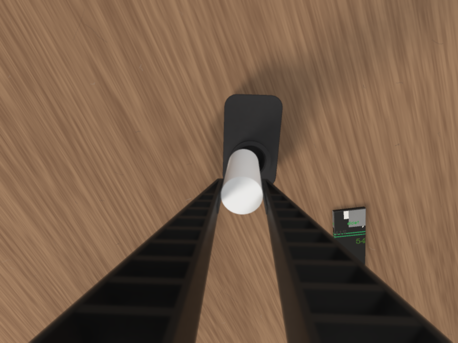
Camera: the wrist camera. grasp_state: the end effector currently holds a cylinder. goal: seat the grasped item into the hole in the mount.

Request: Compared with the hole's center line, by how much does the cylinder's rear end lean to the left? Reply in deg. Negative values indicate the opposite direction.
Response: 1
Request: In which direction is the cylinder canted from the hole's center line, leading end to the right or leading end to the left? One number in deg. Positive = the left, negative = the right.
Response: -1
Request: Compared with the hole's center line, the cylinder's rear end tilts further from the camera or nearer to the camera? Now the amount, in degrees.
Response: further, 2°
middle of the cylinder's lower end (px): (243,163)
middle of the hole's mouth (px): (250,161)
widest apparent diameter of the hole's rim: 30 px
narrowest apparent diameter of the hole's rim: 28 px
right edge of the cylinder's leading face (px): (258,162)
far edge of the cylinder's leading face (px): (244,177)
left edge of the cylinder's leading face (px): (228,164)
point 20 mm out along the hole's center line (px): (250,169)
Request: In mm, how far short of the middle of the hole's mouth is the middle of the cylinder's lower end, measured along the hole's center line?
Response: Unclear from this far: probably 1 to 21 mm. A closer look would help.
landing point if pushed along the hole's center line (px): (243,161)
